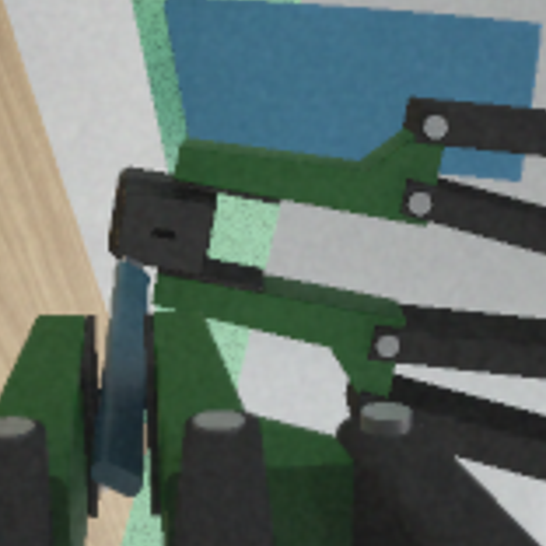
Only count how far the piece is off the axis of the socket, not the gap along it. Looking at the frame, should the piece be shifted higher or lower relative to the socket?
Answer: Higher
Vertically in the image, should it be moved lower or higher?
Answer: Higher
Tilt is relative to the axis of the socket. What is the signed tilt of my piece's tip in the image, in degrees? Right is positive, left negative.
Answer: 1.6°
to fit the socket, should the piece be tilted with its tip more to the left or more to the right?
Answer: left
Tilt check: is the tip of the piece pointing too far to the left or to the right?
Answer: right
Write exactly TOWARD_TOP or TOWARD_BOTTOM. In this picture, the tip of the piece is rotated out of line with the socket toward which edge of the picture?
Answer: TOWARD_TOP
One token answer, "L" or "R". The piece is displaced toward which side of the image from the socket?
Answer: L
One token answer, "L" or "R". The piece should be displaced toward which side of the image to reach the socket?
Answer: R
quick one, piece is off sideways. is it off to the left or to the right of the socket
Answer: to the left
